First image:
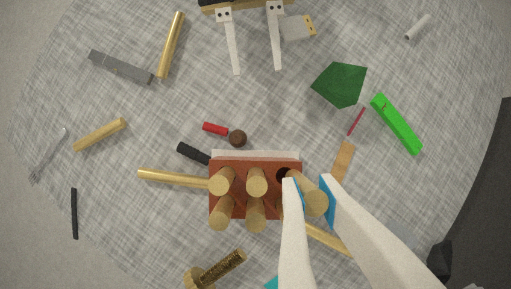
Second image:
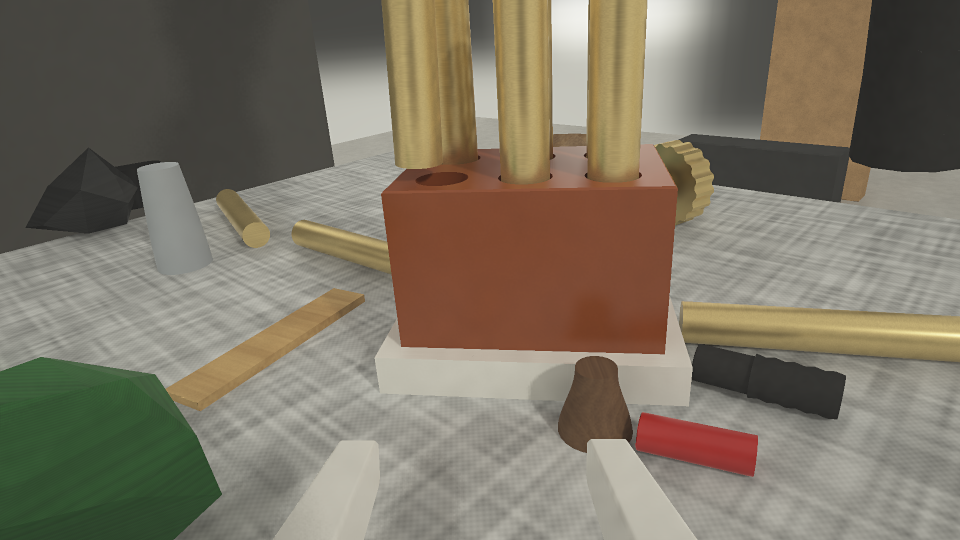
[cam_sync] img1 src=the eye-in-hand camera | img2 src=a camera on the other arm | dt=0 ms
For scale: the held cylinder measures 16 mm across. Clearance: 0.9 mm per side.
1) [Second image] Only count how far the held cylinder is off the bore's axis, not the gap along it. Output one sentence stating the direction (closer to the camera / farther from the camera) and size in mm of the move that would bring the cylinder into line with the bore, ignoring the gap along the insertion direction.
Move it 2 mm closer to the camera.
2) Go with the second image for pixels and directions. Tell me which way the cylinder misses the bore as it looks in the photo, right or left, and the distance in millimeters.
Left, 7 millimeters
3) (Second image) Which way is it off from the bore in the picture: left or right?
Left
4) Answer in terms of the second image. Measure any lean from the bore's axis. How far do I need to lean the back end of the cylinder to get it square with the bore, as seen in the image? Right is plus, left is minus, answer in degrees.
-2°
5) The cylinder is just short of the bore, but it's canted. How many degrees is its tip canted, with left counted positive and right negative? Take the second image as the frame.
+2°
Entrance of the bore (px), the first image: (284, 176)
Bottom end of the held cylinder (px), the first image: (293, 177)
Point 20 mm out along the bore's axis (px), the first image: (287, 179)
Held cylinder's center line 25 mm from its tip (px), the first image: (297, 182)
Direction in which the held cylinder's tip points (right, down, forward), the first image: [0.03, -0.02, 1.00]
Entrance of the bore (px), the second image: (441, 178)
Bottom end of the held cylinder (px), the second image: (419, 163)
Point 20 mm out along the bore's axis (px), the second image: (436, 117)
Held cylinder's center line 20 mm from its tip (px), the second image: (414, 101)
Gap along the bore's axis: 5 mm
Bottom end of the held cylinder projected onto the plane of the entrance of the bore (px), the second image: (420, 178)
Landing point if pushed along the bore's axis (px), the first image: (292, 176)
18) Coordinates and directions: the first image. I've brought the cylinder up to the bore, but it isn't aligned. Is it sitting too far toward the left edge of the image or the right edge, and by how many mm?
The right edge, 7 mm
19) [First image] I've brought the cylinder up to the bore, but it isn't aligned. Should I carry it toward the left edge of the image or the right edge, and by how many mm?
The left edge, 7 mm
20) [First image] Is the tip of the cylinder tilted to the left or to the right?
The tip is tilted to the right.
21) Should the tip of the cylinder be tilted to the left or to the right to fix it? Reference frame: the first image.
The tip should be tilted to the left.
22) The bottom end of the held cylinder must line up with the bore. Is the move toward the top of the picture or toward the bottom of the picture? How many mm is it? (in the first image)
Up, 1 mm
